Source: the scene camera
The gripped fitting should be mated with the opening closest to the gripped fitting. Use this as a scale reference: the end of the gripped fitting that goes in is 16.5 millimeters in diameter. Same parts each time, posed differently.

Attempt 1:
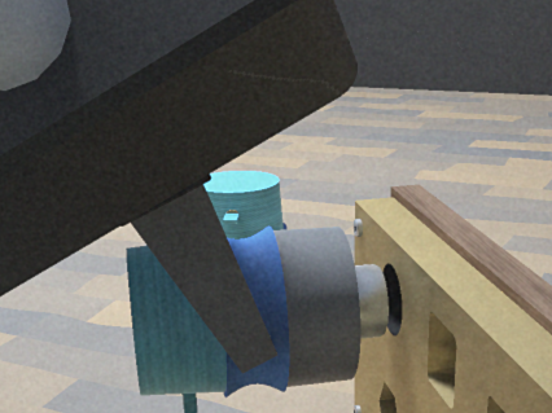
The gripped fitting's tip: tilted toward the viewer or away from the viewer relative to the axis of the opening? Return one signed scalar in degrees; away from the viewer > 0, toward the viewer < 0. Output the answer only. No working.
-1.8
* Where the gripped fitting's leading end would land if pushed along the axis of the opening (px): [393, 299]

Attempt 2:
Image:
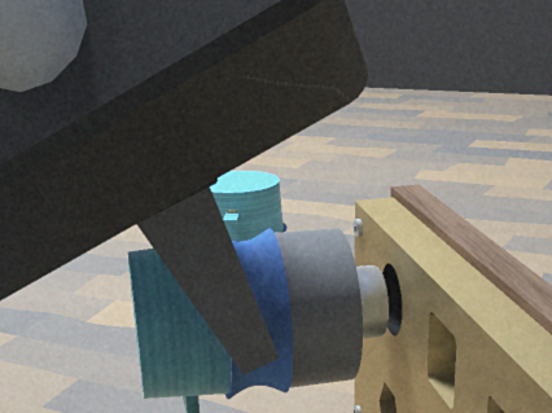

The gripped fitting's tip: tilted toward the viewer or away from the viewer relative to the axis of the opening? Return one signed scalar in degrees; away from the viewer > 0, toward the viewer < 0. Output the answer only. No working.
0.0
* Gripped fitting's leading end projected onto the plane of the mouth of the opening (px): [391, 299]
